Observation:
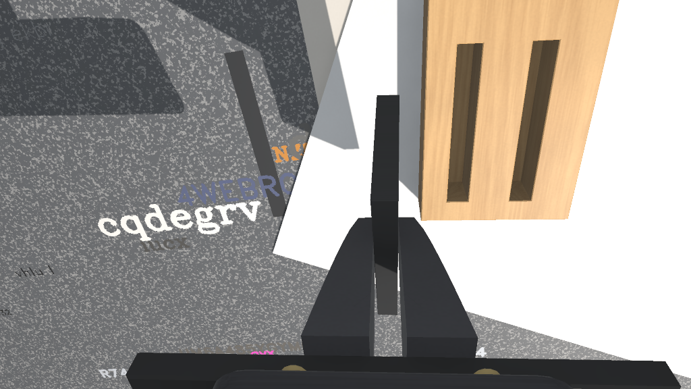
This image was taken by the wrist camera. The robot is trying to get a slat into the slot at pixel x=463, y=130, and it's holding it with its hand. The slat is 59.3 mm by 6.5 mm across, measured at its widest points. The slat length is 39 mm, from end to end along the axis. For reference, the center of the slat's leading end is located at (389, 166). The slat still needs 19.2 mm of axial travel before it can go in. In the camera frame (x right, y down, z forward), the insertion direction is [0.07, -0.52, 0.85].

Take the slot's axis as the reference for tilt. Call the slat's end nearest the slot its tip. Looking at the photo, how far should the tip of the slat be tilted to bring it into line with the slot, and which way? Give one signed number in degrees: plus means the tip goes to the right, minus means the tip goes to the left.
-6°
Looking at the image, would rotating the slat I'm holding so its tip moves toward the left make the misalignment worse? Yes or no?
No
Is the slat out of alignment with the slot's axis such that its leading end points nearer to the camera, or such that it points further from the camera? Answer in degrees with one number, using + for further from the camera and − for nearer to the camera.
-18
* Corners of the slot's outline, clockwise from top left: (457, 44), (483, 43), (468, 201), (446, 201)
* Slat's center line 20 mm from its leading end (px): (387, 213)
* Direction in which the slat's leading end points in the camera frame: [0.08, -0.76, 0.64]
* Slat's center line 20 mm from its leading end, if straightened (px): (390, 197)
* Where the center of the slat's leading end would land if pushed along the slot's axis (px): (388, 142)
